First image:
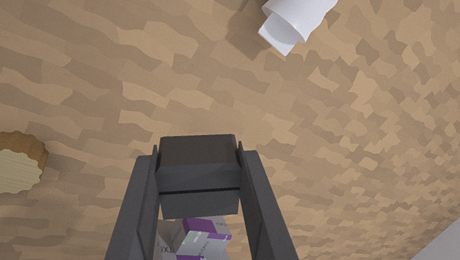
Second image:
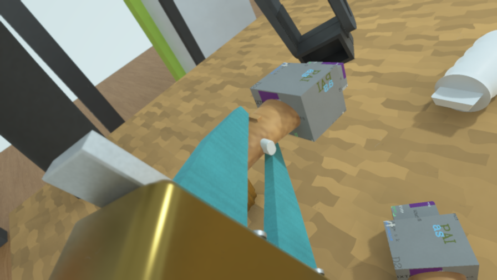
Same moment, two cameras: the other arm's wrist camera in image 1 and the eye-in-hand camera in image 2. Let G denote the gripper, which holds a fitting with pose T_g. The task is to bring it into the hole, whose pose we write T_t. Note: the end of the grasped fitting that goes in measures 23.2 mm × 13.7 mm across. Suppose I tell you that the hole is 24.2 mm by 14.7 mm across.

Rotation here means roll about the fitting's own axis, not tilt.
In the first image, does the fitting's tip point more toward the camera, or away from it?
toward

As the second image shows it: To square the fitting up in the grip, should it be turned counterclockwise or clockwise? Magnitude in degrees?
counterclockwise, 6°

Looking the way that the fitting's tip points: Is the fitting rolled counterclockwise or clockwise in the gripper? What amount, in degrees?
clockwise, 6°

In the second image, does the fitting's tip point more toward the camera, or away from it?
away
